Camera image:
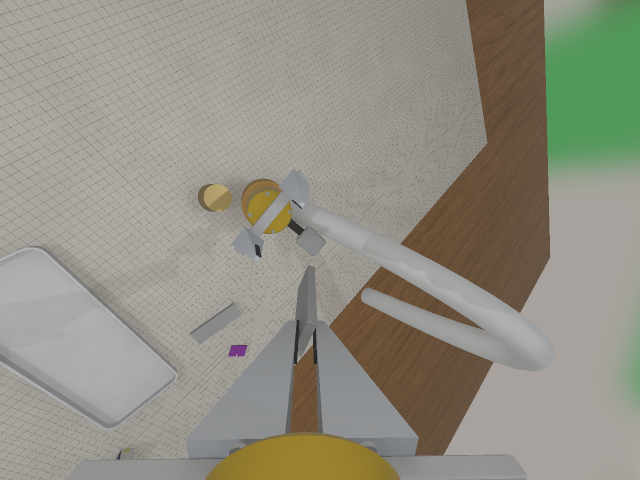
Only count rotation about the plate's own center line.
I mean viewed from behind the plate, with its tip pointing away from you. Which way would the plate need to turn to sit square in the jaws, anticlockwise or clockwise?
anticlockwise
